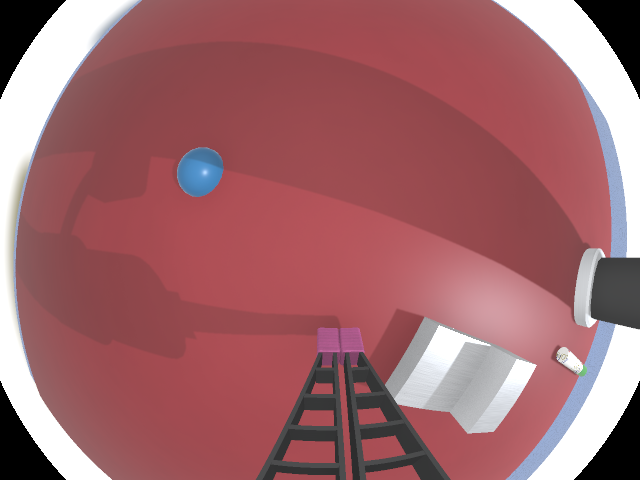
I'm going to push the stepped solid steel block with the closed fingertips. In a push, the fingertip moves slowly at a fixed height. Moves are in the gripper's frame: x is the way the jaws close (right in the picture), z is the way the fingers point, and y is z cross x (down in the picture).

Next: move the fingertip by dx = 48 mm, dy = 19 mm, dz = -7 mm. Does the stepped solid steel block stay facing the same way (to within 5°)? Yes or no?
Yes

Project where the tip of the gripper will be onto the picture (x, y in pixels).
(420, 363)

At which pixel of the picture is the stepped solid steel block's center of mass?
(469, 379)

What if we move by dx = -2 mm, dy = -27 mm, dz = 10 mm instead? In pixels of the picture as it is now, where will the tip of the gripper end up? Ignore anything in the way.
(336, 277)
